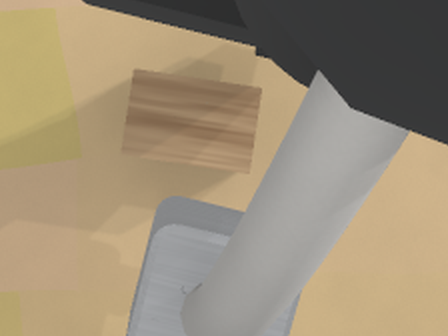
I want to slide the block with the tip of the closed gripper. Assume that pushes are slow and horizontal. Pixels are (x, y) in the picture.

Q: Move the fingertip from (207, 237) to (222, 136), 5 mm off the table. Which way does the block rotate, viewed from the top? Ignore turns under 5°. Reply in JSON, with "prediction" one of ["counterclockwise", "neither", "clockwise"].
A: {"prediction": "counterclockwise"}

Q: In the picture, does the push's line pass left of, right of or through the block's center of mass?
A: Right of it

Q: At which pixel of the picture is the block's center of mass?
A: (190, 121)

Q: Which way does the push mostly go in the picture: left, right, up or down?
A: up
